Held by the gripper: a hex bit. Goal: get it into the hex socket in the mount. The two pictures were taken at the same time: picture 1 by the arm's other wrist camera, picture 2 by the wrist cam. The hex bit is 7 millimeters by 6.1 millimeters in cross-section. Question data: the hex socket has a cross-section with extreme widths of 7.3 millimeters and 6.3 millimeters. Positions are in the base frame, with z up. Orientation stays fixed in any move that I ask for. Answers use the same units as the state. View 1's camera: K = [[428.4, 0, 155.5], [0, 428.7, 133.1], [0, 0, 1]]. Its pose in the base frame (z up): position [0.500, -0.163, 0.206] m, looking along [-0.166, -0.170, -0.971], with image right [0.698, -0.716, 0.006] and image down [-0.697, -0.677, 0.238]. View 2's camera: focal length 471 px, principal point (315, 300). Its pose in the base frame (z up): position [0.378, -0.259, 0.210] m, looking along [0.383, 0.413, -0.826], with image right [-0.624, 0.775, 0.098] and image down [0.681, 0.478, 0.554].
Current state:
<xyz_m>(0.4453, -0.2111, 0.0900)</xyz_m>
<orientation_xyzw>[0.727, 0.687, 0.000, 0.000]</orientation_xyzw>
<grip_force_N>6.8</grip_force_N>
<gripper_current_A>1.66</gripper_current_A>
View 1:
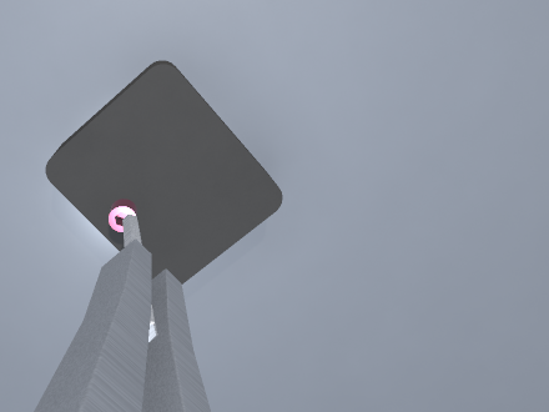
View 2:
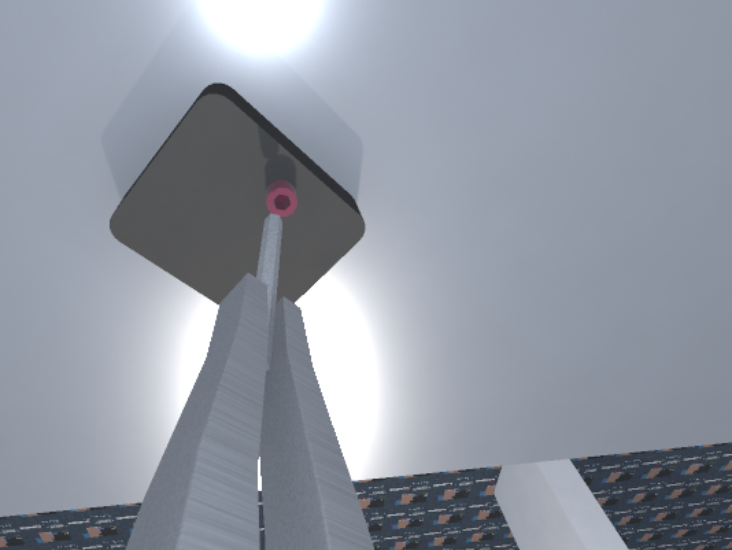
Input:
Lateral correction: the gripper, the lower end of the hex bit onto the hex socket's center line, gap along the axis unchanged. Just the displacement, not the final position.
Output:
(-0.0051, 0.0006, 0.0000)
